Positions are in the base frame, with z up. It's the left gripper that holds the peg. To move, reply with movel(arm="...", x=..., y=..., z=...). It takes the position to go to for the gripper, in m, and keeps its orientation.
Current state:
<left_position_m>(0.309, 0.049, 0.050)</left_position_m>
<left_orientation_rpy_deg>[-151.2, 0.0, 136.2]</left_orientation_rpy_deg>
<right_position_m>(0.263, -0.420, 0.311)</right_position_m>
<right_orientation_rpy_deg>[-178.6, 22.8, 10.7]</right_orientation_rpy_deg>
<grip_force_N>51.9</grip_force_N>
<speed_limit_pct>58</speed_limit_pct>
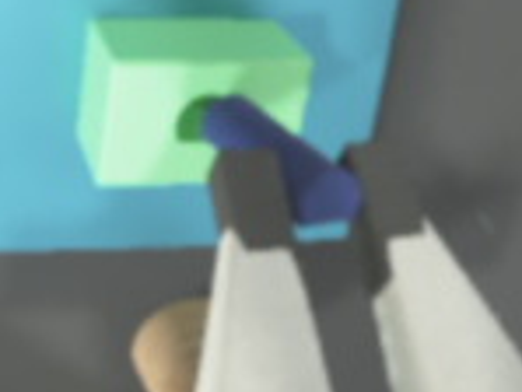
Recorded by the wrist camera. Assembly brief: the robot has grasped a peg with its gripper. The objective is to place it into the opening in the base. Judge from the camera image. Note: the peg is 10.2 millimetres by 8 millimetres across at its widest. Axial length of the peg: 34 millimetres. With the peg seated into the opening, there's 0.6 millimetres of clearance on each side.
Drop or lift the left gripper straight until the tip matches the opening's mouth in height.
movel(arm="left", x=0.309, y=0.049, z=0.047)
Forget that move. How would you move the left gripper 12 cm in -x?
movel(arm="left", x=0.189, y=0.049, z=0.050)
